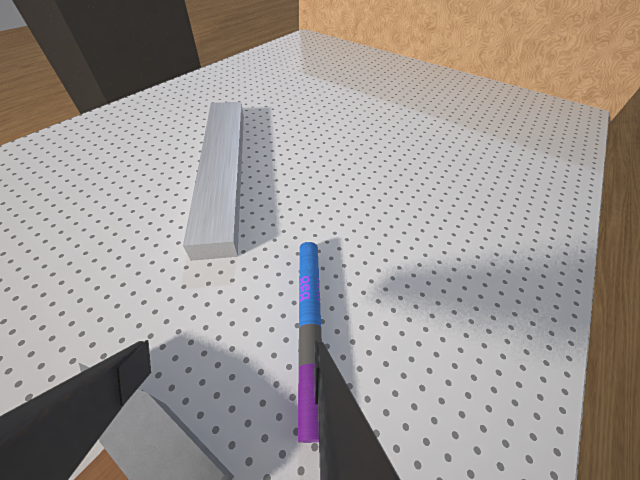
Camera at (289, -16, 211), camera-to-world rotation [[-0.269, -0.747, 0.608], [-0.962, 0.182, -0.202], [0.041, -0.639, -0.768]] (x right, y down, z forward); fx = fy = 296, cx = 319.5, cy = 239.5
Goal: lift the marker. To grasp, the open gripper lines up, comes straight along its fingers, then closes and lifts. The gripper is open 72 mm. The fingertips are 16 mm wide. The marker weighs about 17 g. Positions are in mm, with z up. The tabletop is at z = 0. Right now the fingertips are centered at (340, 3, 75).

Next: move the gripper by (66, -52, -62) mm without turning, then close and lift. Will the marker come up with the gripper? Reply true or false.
true

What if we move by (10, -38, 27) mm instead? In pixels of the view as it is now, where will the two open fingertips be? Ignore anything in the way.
(225, 286) and (396, 287)

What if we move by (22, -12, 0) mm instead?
(179, 305) and (325, 306)

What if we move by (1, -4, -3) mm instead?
(161, 354) and (321, 354)

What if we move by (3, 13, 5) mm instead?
(111, 354) and (282, 354)

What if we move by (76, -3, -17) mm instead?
(175, 247) and (288, 248)

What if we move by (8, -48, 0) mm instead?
(257, 314) and (403, 315)

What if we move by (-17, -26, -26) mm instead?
(226, 393) and (372, 393)

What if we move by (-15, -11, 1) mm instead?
(174, 383) and (348, 383)
